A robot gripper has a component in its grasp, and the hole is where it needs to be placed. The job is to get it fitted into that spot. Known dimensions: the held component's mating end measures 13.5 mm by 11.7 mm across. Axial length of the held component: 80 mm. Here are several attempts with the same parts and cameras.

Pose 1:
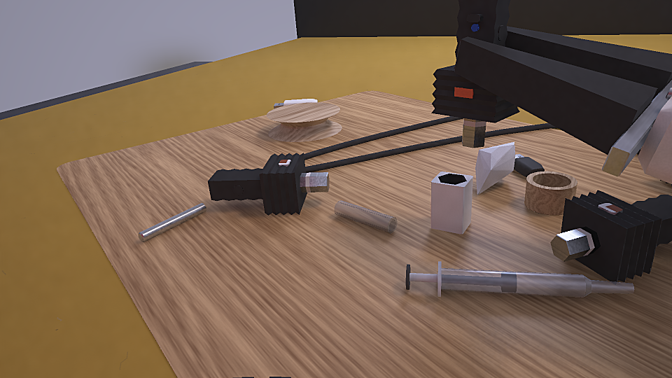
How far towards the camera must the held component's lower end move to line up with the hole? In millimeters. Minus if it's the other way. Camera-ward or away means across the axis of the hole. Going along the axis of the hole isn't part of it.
-0.1

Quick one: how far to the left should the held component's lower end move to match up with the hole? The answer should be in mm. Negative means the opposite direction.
10.7
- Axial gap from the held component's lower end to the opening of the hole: 21.1 mm

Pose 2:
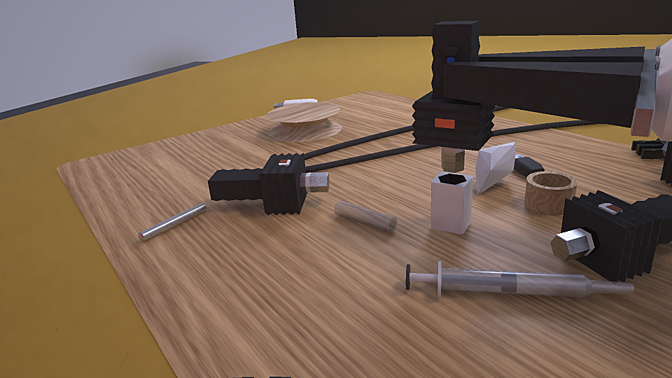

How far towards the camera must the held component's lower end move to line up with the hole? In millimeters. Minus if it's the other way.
0.0

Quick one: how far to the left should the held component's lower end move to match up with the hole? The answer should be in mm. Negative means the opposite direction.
0.0
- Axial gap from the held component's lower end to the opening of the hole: 6.3 mm

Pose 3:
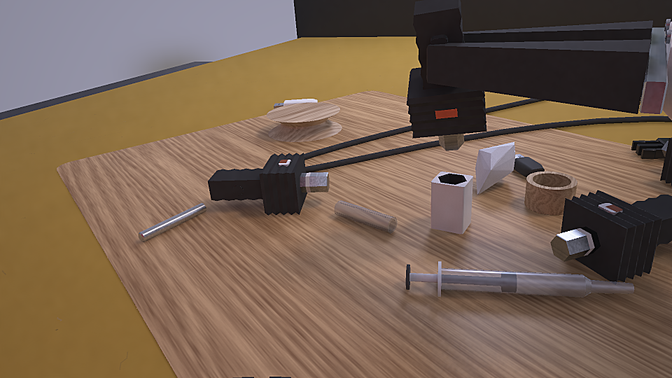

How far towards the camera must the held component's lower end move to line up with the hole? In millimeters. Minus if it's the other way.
-5.0

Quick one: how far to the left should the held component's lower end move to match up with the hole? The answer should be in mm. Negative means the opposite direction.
-0.7
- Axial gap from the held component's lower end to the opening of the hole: 23.1 mm

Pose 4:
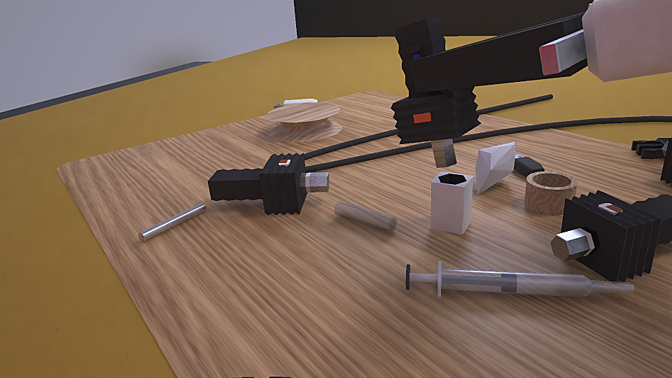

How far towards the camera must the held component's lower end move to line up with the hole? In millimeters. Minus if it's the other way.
0.3

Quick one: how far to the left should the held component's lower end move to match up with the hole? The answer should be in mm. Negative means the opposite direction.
-3.5
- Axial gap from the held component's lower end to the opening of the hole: 8.8 mm

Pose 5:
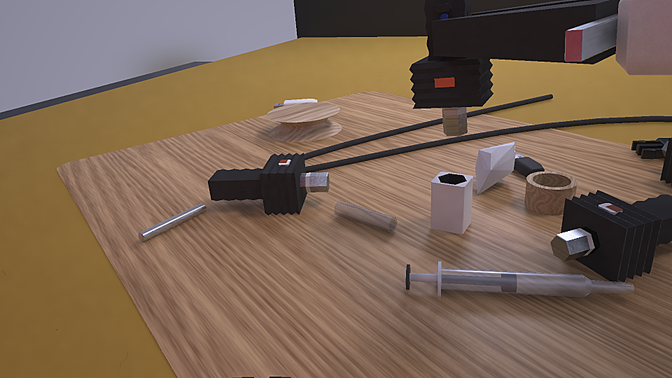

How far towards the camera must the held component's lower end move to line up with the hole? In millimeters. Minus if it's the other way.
1.6

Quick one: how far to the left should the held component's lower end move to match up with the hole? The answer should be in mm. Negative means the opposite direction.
1.1
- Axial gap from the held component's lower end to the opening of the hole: 27.1 mm

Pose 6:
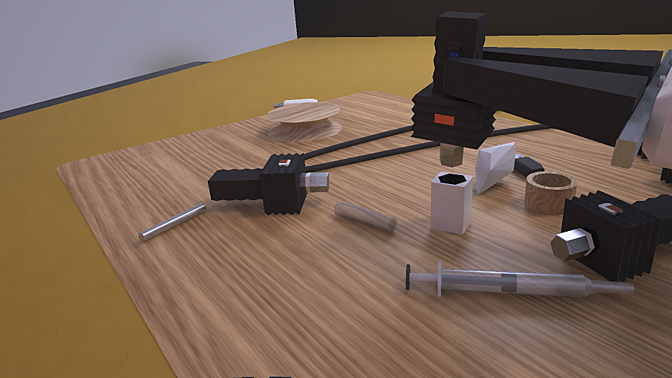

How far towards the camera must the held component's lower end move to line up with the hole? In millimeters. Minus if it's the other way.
-2.7

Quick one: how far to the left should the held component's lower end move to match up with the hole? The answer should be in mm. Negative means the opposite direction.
-1.1
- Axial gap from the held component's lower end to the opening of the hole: 11.3 mm

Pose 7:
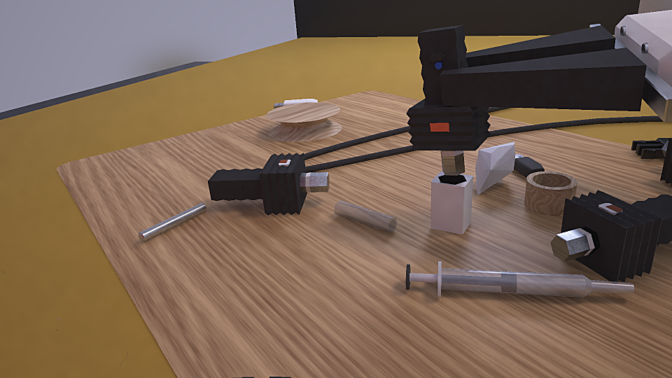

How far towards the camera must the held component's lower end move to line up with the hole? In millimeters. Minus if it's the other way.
1.4

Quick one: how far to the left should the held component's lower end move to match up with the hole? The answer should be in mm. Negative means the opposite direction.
0.7
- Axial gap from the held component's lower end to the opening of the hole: 3.7 mm

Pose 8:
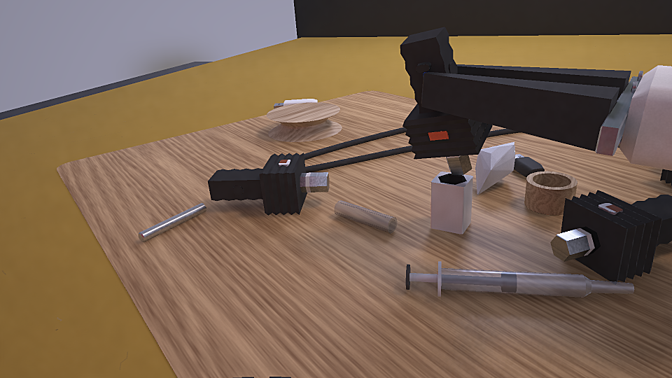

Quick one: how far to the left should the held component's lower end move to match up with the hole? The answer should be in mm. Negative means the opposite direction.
4.7
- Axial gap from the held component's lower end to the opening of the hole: 5.7 mm
